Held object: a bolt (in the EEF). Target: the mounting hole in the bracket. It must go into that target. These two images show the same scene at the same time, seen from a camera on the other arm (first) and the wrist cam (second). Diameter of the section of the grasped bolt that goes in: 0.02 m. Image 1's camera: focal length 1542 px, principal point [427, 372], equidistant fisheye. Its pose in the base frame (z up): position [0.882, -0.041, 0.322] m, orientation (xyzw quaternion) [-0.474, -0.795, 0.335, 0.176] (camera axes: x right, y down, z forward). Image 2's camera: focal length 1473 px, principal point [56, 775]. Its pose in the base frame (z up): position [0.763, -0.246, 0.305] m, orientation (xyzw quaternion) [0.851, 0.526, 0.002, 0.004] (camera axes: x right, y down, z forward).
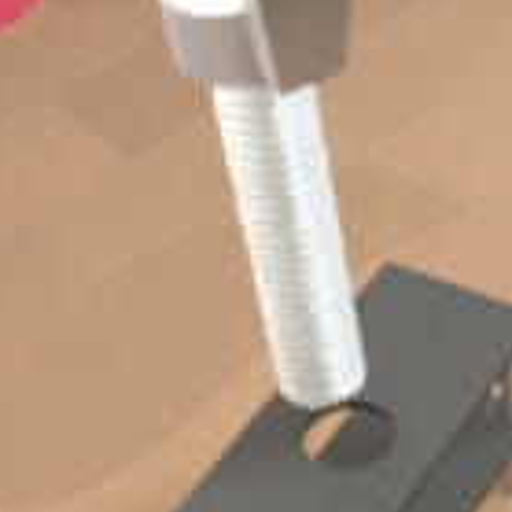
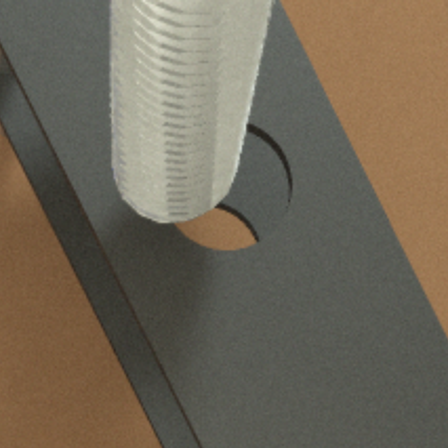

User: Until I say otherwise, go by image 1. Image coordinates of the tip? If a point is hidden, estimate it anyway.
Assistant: [322, 378]
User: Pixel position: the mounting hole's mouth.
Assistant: [349, 434]
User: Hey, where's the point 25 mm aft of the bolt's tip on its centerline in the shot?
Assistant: [305, 297]
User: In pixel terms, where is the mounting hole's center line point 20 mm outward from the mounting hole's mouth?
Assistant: [342, 372]
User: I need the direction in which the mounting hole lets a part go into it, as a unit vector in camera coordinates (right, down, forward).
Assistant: [0.04, 0.70, 0.71]
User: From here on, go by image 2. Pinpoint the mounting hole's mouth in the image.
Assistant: [226, 184]
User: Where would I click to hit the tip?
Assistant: [173, 161]
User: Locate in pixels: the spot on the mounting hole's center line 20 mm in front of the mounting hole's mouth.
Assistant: [242, 132]
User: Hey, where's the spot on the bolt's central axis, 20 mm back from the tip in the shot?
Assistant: [179, 110]
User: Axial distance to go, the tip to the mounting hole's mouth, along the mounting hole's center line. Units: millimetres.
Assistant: 10.5 mm
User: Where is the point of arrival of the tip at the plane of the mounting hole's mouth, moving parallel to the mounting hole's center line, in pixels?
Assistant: [168, 187]
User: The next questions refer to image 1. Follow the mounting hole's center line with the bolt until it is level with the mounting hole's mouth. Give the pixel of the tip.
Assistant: [326, 410]
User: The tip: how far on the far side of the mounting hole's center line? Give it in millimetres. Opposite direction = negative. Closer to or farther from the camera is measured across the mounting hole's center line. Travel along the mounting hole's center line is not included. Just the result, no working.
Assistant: 8.3
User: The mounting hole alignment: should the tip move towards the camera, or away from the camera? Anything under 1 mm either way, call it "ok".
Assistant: Towards
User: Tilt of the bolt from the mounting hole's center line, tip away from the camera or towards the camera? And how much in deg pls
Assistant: 1° towards
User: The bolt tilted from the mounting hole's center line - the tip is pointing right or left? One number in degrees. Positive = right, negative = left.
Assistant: 3
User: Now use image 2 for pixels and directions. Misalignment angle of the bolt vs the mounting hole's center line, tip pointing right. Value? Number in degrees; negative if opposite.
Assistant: 2
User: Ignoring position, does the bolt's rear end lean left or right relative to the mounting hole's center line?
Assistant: Left
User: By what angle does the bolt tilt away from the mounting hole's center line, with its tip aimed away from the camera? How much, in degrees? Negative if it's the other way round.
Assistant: 3
